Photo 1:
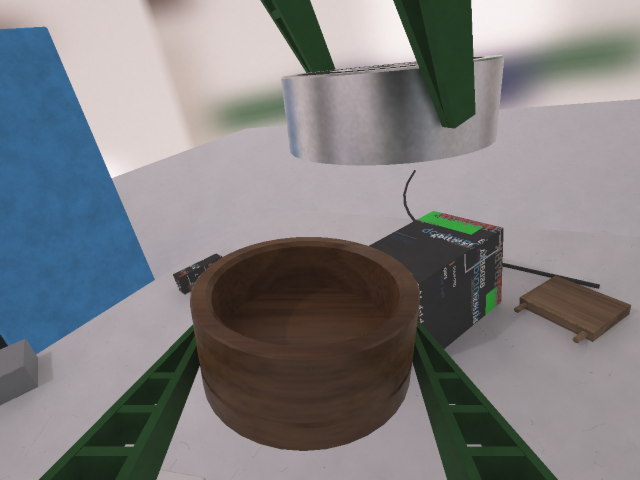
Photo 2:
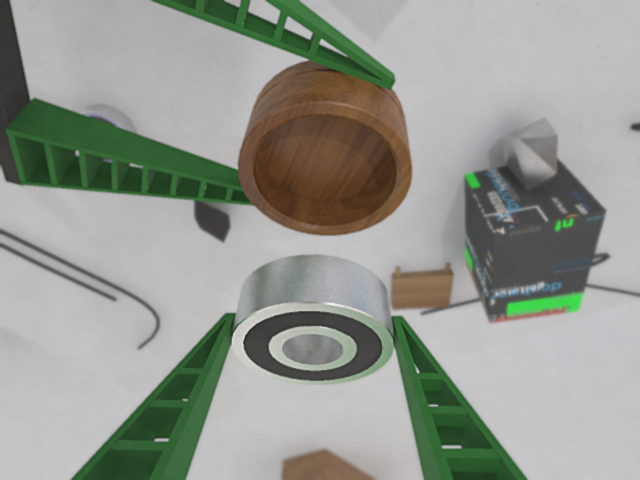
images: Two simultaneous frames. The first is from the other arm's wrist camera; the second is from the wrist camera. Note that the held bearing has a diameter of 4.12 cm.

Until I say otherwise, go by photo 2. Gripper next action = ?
Tilt the held bearing's rear end 5 degrees further from the camera, pivoting on its leading end. Move the held bearing 18 mm nearer to the camera. Then slide it straight in.
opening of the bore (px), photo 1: (306, 281)
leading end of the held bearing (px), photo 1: (388, 140)
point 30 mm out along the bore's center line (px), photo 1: (303, 148)
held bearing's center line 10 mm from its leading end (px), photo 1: (387, 88)
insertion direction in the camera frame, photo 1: [0.00, 0.91, 0.41]
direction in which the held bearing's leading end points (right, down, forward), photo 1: [0.09, 0.91, 0.41]
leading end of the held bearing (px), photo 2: (314, 304)
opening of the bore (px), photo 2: (324, 181)
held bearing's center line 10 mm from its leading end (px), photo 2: (313, 335)
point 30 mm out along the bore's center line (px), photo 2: (318, 264)
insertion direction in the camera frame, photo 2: [0.06, -0.77, 0.64]
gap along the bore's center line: 31 mm
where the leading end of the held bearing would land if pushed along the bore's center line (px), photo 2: (320, 222)
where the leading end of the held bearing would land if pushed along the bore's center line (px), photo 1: (378, 268)
